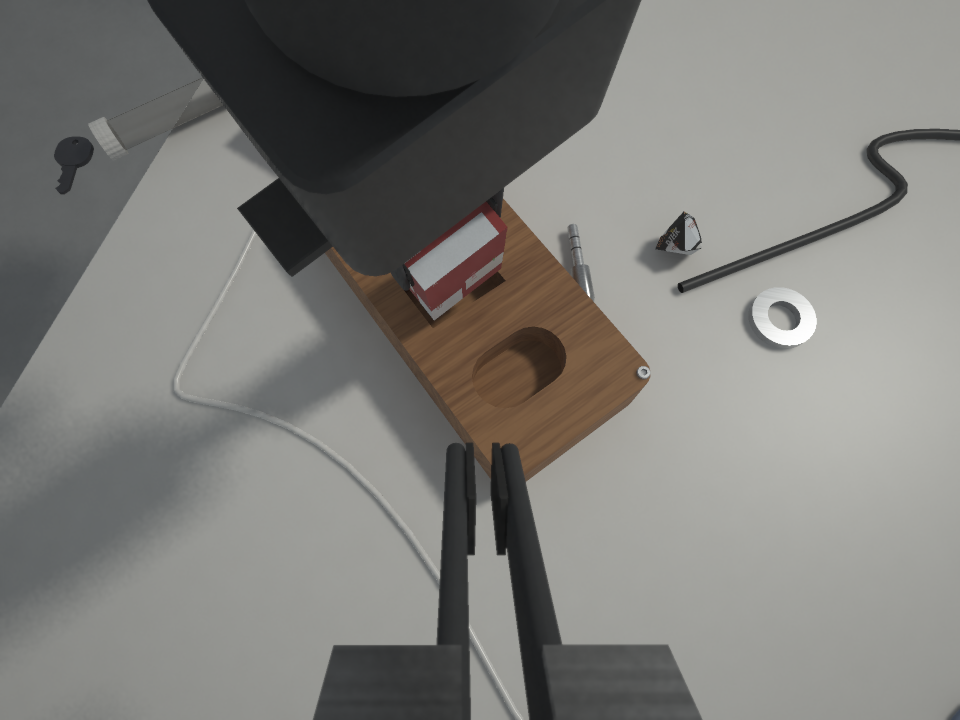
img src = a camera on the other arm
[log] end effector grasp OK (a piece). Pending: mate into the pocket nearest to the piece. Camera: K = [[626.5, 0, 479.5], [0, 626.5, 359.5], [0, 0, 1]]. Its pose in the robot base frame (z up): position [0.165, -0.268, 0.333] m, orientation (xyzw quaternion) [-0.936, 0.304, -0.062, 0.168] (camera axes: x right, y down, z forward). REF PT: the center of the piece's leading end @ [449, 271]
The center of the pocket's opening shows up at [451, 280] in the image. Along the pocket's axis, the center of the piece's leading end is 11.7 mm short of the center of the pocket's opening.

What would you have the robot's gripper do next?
Tilt the piece's top 13° to the far side, pivoting on its lower end. Roll it 2° clockwise, as seen from its top. Then guide it straight in.
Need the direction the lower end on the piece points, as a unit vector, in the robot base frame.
[0.14, 0.19, -0.97]
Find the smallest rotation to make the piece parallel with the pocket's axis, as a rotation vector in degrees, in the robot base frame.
[-11, 8, 0]
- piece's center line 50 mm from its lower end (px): [445, 241]
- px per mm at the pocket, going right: 1.9
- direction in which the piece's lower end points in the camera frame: [-0.01, 0.13, 0.99]
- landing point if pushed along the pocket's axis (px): [450, 282]
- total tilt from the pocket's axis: 13°
